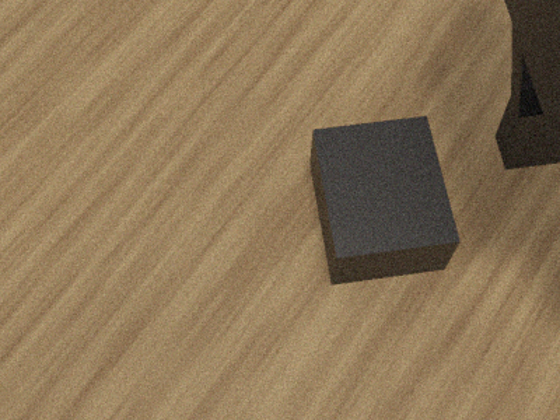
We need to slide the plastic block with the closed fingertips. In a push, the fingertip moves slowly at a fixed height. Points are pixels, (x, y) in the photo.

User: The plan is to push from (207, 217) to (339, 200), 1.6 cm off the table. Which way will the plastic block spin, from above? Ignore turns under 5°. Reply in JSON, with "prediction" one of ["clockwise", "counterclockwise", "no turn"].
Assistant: {"prediction": "no turn"}
